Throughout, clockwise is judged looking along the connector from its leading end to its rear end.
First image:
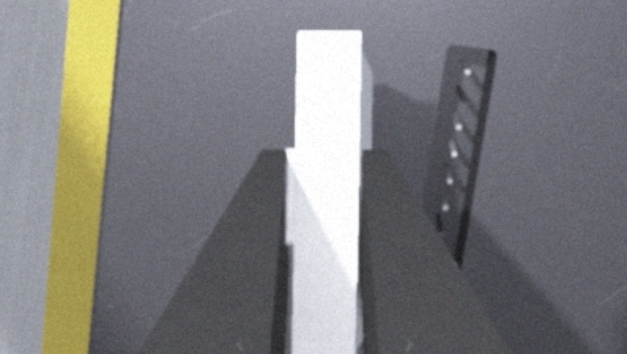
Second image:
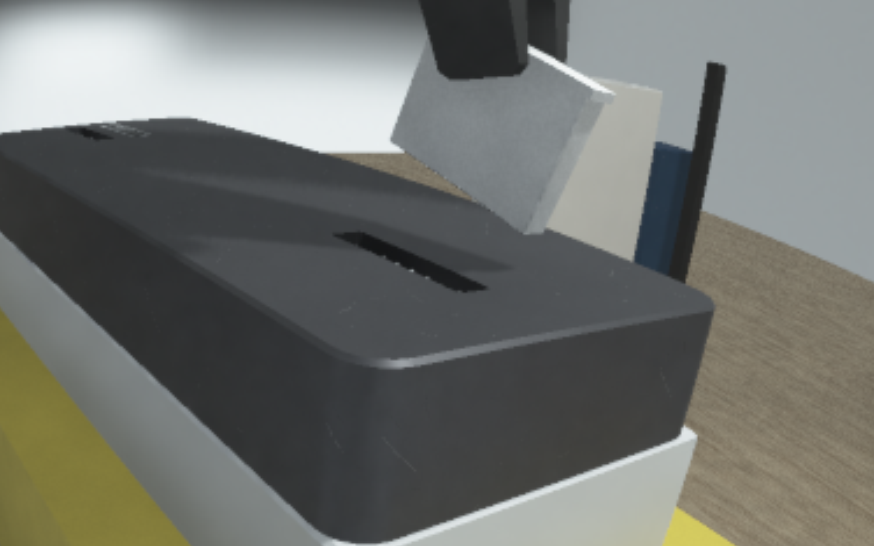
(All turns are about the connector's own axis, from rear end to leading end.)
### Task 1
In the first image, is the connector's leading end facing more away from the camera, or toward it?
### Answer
Away
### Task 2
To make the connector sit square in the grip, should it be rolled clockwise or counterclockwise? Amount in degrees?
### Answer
Clockwise, 1.0°
